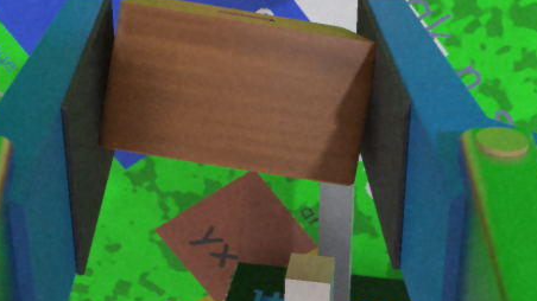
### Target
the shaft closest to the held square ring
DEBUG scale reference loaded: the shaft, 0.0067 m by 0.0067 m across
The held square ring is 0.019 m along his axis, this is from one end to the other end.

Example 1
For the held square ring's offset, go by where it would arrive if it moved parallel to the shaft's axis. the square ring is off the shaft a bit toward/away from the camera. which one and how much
away, 1 mm

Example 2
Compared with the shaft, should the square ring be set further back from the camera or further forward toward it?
Further forward

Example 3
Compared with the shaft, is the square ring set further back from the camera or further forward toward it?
Further back

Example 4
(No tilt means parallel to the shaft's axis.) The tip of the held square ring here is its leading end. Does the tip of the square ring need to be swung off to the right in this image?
Yes.

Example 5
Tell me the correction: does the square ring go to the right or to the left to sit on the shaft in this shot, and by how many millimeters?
To the right, 13 millimeters

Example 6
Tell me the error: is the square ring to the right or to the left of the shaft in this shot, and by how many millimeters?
To the left, 13 millimeters

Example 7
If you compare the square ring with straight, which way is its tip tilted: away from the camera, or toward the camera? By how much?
Toward the camera, 17 degrees

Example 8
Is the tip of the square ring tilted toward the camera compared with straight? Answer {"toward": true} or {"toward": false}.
{"toward": true}
